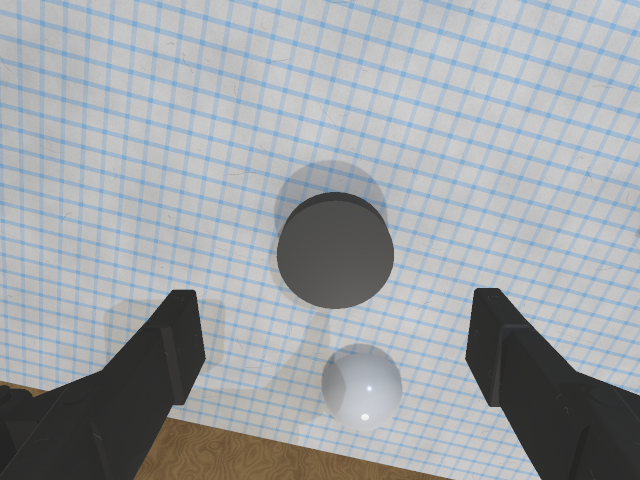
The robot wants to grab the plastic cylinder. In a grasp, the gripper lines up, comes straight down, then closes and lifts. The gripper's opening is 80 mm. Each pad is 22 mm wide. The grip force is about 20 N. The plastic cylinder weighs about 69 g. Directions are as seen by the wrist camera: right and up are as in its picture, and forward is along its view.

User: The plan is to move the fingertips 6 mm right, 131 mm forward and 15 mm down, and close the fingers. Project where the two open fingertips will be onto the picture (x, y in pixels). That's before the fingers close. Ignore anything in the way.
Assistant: (273, 304) and (399, 303)

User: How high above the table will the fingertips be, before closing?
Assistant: 13 mm

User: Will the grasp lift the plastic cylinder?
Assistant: No

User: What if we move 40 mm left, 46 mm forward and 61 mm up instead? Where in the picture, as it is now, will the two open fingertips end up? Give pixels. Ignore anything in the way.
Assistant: (139, 158) and (329, 154)

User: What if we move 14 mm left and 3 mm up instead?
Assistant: (154, 316) and (420, 315)

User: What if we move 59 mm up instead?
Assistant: (201, 129) and (468, 124)

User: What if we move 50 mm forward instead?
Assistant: (236, 300) and (423, 299)
